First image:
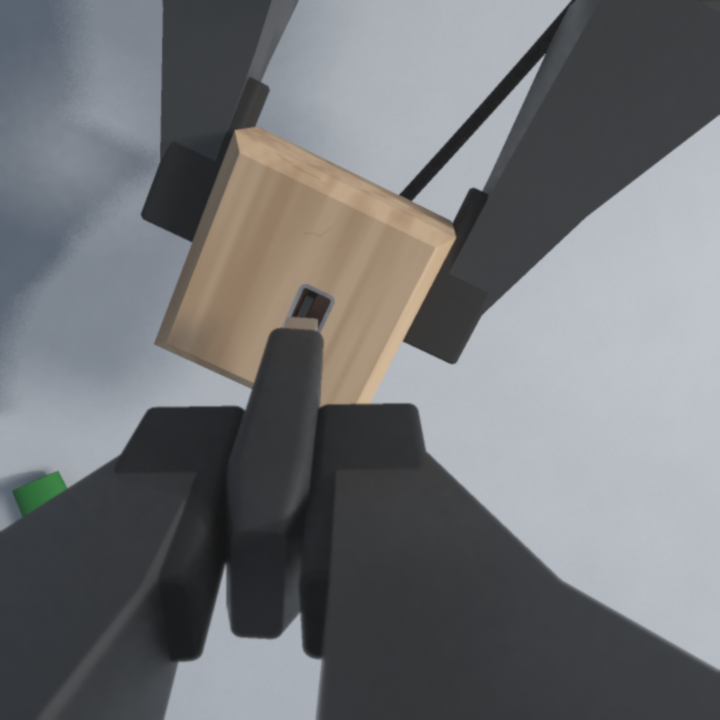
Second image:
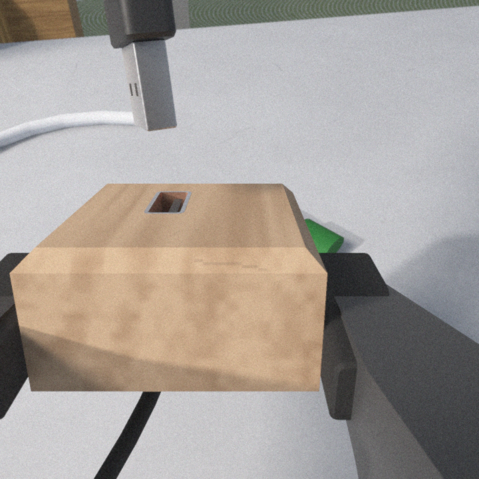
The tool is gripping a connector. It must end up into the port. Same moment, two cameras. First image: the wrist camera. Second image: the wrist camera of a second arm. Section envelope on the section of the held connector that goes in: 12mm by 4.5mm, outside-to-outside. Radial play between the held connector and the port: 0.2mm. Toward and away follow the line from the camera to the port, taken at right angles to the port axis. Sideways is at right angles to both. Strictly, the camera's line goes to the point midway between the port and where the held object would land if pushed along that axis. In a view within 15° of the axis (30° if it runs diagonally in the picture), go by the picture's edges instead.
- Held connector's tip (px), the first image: (300, 355)
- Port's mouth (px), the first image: (302, 326)
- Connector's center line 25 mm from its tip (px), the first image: (285, 437)
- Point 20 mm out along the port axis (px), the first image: (280, 369)
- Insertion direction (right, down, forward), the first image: [0.08, -0.34, 0.94]
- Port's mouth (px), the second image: (169, 201)
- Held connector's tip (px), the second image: (154, 126)
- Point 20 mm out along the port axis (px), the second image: (162, 71)
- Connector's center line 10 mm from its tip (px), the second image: (143, 57)
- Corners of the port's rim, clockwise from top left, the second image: (160, 192), (188, 192), (179, 212), (147, 212)
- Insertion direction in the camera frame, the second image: [0.00, 0.94, 0.34]
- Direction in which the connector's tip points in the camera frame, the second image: [0.10, 0.94, 0.34]
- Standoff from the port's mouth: 12 mm
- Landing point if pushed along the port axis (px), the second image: (159, 201)
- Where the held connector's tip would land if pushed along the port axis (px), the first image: (312, 331)

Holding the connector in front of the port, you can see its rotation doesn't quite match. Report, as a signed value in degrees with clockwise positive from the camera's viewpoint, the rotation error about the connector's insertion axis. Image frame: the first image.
-20 degrees

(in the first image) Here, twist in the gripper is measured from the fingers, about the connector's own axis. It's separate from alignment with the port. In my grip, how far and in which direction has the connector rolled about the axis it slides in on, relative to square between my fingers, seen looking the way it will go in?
5° clockwise

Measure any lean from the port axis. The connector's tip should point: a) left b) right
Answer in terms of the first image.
b

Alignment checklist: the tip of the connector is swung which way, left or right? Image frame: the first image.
left

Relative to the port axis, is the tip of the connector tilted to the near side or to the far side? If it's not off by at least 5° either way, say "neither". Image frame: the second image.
neither
